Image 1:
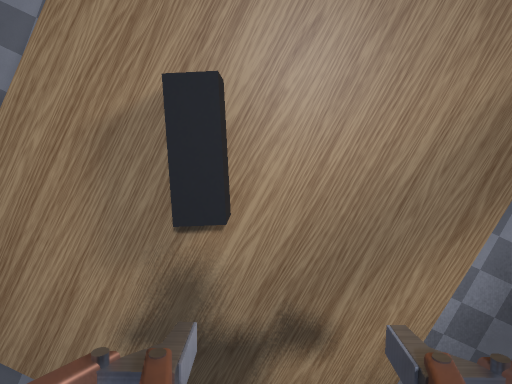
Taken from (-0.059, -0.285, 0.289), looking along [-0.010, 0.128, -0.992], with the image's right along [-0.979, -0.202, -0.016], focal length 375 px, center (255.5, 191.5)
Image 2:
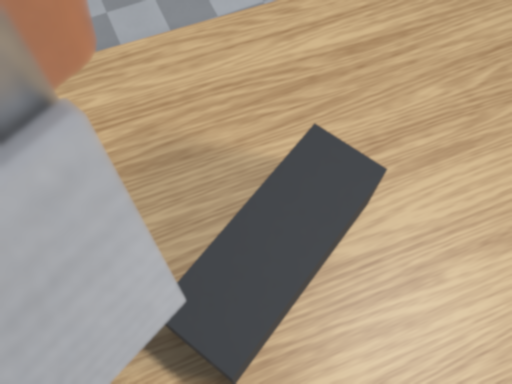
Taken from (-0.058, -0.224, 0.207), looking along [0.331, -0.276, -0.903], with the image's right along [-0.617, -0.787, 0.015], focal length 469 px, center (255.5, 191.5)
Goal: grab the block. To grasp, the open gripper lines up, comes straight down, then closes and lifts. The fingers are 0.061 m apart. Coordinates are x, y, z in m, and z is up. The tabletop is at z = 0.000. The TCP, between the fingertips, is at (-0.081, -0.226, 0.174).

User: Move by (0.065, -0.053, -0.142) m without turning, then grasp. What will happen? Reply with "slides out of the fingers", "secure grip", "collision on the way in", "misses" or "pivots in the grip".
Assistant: secure grip

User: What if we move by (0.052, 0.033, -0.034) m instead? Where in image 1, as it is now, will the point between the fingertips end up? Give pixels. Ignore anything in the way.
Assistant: (147, 344)

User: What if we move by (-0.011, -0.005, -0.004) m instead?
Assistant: (326, 324)

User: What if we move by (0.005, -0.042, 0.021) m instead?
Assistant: (313, 224)

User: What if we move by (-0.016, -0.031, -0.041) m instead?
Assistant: (337, 227)

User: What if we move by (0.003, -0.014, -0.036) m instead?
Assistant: (284, 261)

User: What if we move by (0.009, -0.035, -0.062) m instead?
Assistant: (278, 199)
